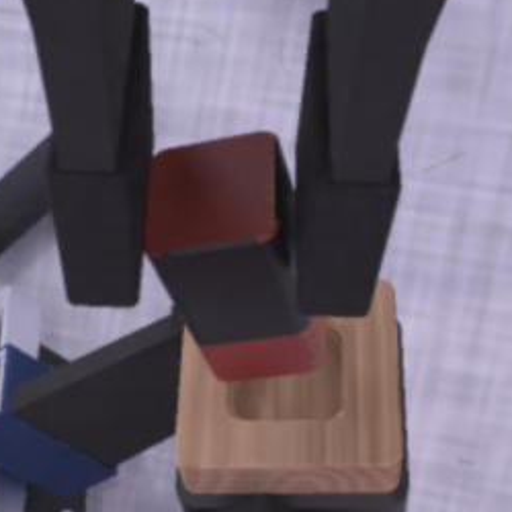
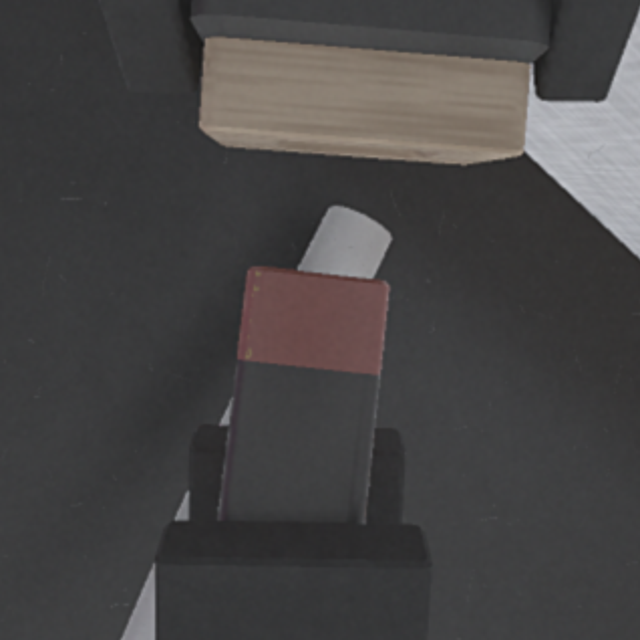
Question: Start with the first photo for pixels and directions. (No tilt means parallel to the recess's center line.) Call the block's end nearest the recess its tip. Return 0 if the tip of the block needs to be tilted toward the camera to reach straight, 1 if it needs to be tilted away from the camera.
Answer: 0
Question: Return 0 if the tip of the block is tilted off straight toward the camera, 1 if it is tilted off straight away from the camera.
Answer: 1
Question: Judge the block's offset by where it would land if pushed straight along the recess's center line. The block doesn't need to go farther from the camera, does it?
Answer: Yes, it does.
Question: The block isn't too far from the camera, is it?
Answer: No, it isn't.
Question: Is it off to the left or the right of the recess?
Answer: left
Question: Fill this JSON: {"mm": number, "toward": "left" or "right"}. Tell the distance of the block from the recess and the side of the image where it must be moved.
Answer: {"mm": 2, "toward": "right"}
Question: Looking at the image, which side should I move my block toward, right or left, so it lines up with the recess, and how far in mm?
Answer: Right, 2 mm
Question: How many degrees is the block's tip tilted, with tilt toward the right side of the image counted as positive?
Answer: 9°
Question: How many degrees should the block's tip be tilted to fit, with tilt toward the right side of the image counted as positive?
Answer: -9°
